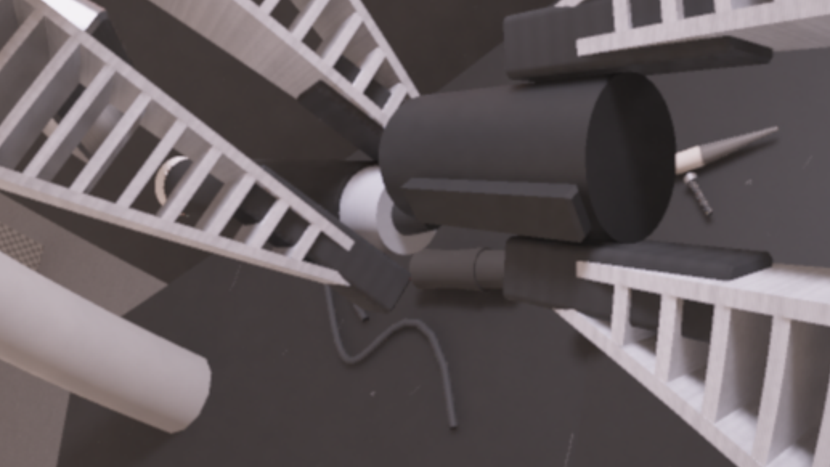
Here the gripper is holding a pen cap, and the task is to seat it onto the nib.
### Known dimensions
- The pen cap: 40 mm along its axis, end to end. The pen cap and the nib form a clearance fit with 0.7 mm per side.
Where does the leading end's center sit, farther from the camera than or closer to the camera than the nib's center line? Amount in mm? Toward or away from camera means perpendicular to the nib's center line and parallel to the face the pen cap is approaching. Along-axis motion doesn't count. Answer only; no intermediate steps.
Closer, 2.7 mm
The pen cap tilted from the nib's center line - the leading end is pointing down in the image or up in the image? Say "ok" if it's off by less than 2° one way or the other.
ok
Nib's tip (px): [434, 216]
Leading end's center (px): [428, 157]
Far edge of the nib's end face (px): [444, 216]
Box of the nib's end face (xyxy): [423, 201, 445, 230]
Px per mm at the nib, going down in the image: 6.1
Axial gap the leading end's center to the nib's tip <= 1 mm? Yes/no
Yes
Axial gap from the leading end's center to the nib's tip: 0.7 mm
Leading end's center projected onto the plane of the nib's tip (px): [425, 157]
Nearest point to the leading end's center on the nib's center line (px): [437, 216]
